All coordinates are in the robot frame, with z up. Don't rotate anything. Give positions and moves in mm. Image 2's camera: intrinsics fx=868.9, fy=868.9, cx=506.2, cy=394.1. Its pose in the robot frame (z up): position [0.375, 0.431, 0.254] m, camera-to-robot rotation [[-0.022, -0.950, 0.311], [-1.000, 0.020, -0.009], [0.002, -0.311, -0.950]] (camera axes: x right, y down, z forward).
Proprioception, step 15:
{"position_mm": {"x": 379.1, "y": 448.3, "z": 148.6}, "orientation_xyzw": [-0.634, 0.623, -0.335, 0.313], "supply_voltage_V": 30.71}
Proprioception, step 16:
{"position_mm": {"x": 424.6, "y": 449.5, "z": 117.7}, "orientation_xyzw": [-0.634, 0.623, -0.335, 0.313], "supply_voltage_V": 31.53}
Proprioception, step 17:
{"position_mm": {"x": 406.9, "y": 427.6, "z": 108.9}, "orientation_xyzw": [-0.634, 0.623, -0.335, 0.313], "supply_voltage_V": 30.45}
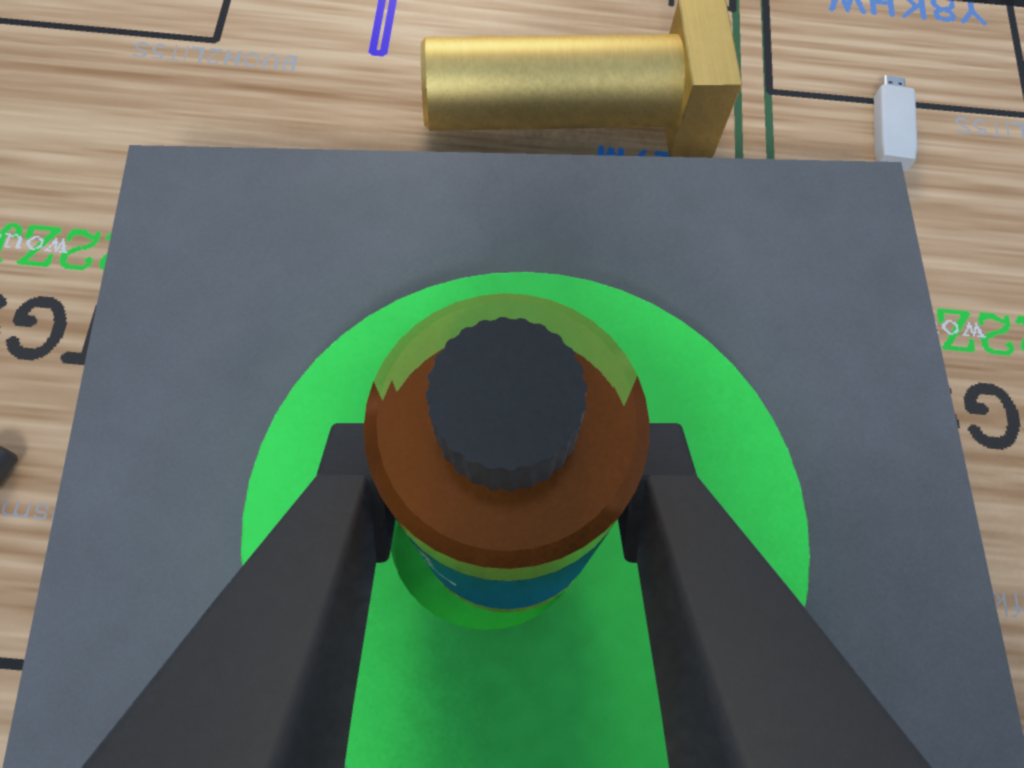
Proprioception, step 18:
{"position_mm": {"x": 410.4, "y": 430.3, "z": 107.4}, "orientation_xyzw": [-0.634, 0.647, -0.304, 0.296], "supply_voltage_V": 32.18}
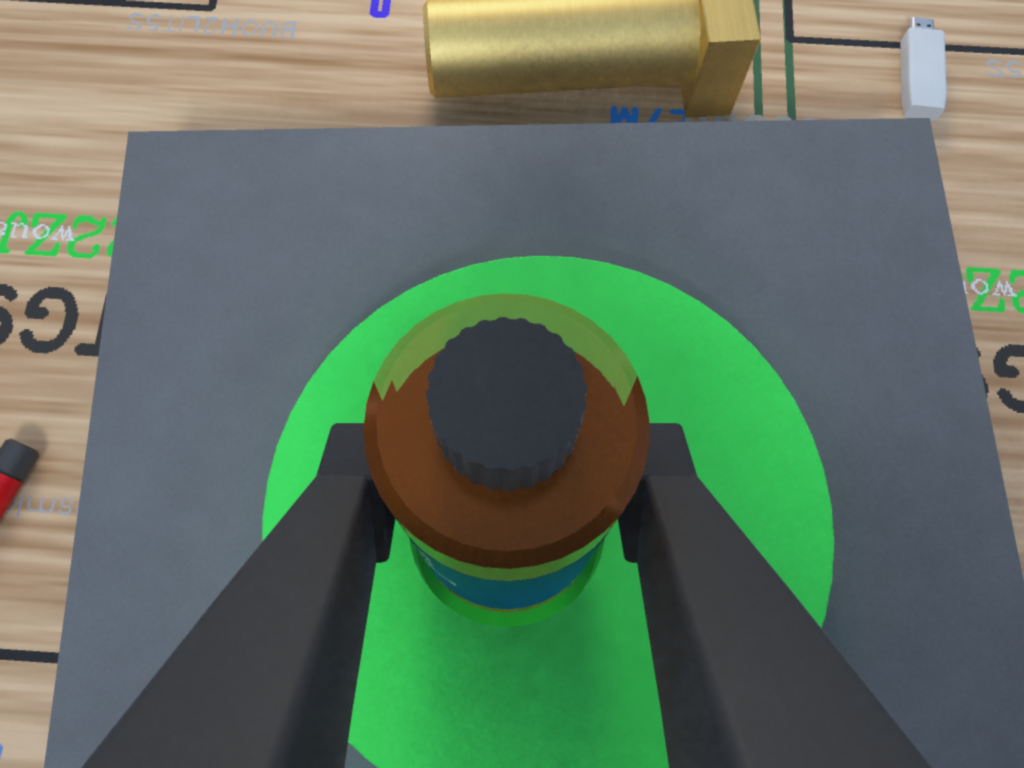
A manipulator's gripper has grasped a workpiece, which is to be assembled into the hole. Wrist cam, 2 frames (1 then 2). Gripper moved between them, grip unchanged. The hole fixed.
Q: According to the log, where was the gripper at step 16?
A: {"x": 424.6, "y": 449.5, "z": 117.7}
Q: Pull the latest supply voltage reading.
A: 32.18 V
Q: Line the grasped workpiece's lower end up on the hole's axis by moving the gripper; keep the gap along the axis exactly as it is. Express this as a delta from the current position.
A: {"x": 1.0, "y": -0.1, "z": 0.0}
